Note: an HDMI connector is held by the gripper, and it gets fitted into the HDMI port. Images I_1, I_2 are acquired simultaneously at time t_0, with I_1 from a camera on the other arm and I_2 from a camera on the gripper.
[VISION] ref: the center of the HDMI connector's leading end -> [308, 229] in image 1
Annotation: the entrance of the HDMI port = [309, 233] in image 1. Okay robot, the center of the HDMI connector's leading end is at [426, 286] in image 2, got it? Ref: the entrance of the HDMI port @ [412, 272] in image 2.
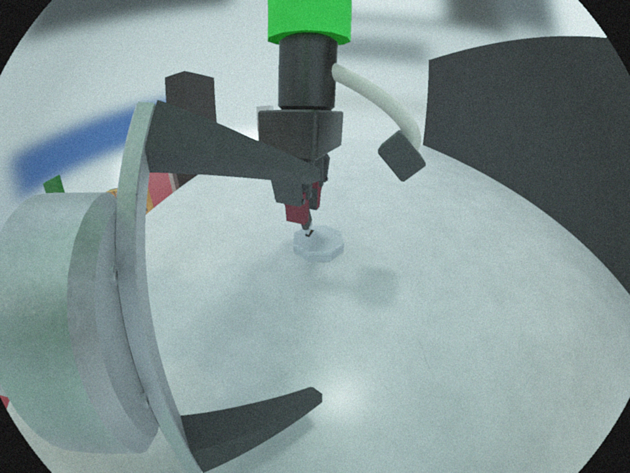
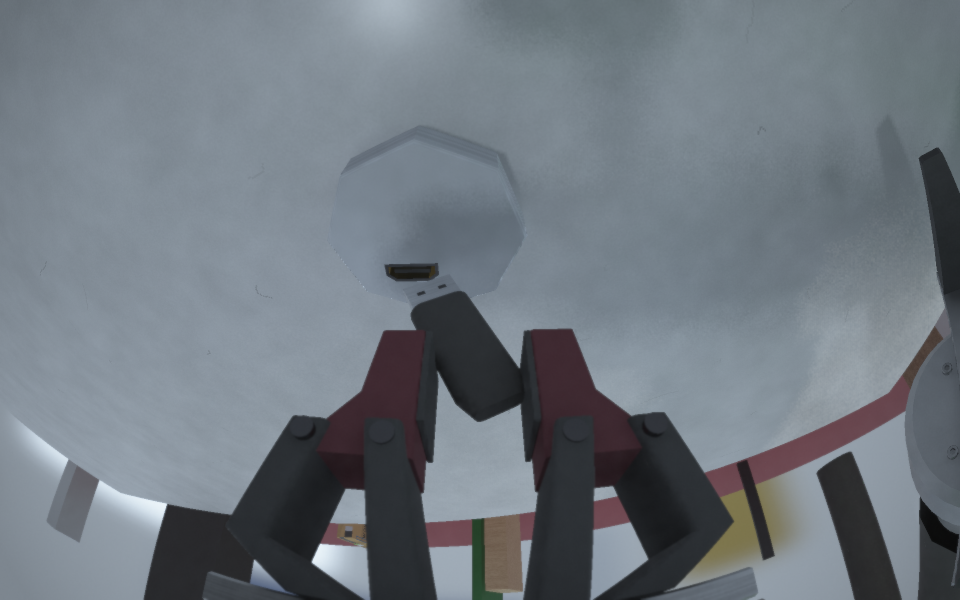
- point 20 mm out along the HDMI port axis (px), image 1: [309, 217]
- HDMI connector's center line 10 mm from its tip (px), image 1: [307, 223]
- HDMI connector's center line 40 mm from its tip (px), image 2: [492, 394]
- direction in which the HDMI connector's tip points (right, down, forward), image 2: [-0.44, -0.61, 0.66]
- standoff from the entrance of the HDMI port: 8.6 mm
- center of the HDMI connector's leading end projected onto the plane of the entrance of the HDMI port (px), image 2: [429, 267]
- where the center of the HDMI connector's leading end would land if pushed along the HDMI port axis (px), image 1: [308, 235]

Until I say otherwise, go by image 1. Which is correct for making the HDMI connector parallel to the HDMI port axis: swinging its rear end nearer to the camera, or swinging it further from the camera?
further

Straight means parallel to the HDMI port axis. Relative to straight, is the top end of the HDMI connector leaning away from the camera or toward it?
It leans 24.5 degrees toward the camera.

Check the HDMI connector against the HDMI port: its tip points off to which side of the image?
Right

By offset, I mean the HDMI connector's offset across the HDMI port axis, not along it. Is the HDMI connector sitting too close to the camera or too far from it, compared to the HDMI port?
Too close

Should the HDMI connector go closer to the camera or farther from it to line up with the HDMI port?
Farther

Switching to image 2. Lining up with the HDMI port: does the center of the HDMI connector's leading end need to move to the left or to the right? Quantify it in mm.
left, 5.0 mm

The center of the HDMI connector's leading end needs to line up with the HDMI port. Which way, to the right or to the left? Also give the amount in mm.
left, 5.0 mm
